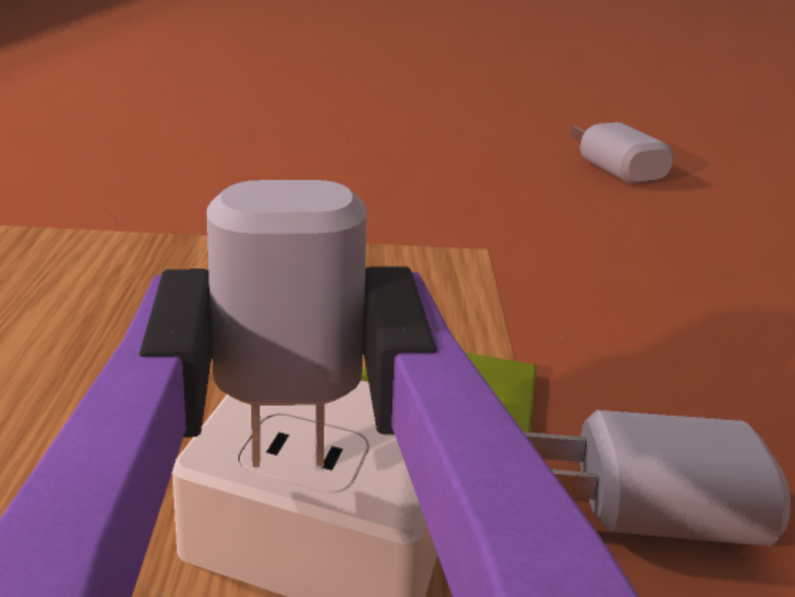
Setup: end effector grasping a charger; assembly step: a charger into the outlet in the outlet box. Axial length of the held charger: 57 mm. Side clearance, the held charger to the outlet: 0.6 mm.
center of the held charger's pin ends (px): (287, 457)
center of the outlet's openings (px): (304, 450)
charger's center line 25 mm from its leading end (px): (287, 350)
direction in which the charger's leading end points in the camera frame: [0.00, 0.95, 0.32]
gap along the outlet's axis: 8 mm
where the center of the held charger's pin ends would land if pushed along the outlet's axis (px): (288, 488)
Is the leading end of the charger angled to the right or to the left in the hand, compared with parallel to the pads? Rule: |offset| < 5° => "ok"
ok
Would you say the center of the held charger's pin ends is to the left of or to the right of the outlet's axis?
left
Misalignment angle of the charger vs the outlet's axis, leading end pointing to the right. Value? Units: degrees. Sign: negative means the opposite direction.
0
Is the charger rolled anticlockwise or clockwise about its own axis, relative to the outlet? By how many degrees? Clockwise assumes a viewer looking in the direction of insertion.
23° anticlockwise
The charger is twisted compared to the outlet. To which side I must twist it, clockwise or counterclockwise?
Clockwise
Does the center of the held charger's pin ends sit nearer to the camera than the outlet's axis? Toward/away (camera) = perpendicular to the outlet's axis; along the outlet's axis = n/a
yes
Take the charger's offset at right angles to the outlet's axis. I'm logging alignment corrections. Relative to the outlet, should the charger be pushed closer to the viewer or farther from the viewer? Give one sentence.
It should be pushed farther from the viewer.
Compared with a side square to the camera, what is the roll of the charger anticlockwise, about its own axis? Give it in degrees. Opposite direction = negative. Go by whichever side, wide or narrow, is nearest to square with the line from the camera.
0
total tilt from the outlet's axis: 0°
